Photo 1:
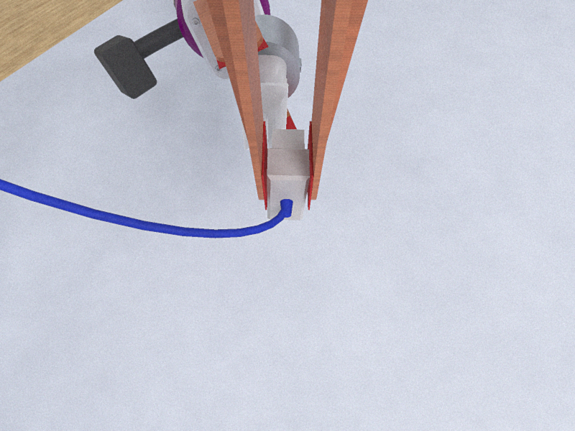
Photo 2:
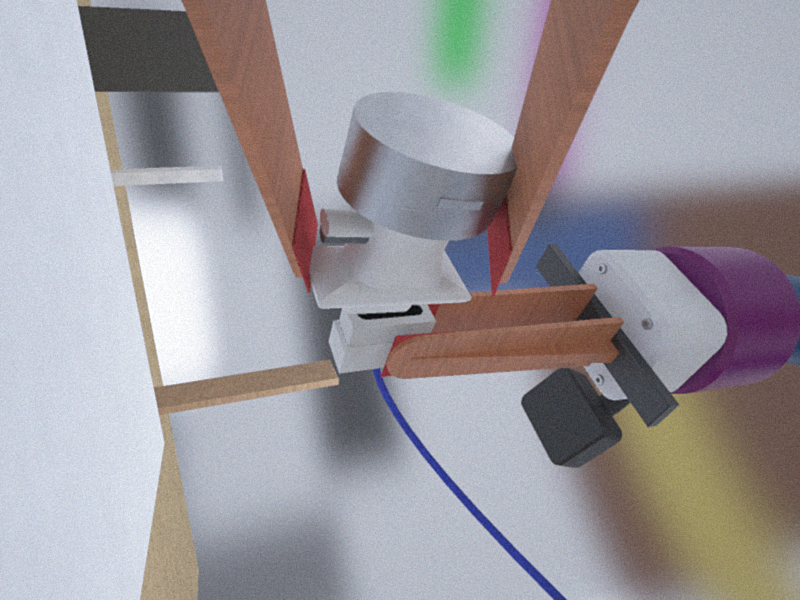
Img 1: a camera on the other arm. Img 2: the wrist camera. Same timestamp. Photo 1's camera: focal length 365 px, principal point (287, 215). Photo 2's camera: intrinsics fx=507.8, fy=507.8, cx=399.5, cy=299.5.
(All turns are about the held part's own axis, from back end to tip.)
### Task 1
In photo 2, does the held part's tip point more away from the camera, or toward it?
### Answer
away

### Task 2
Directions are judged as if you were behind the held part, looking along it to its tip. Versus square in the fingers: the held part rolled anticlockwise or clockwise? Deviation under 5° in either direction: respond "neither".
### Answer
anticlockwise

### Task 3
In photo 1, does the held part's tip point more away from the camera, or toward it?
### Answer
toward
